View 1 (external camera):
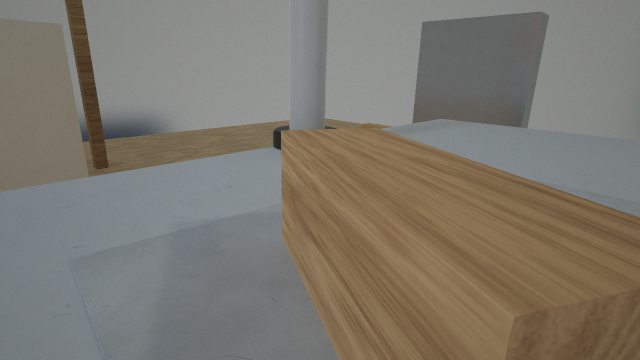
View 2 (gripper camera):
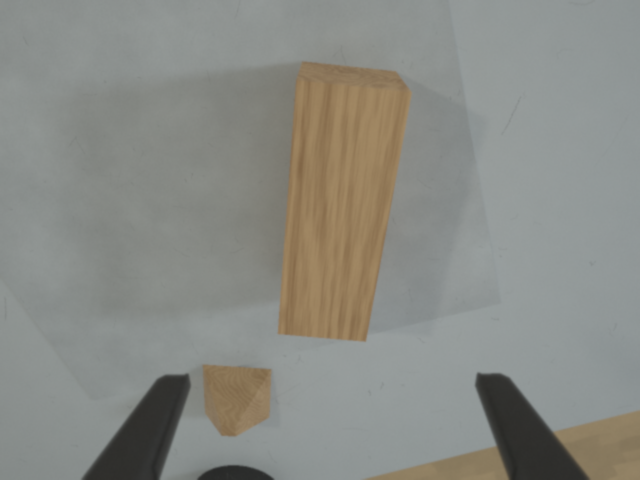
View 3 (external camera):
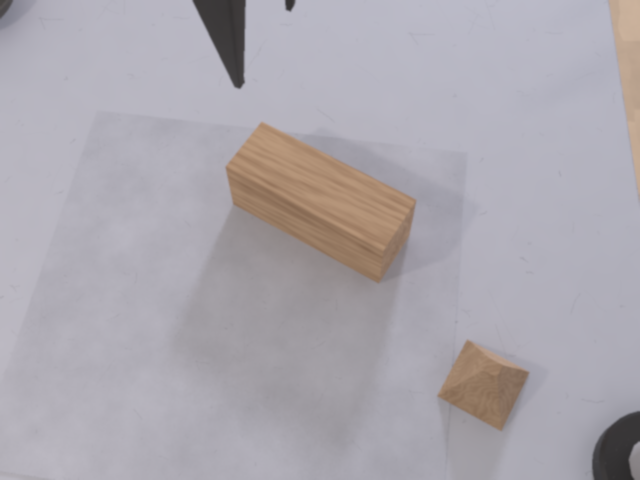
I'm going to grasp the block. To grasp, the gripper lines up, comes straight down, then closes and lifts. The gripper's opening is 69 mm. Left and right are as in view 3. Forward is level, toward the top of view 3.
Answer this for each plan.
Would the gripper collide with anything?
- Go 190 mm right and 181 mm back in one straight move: No.
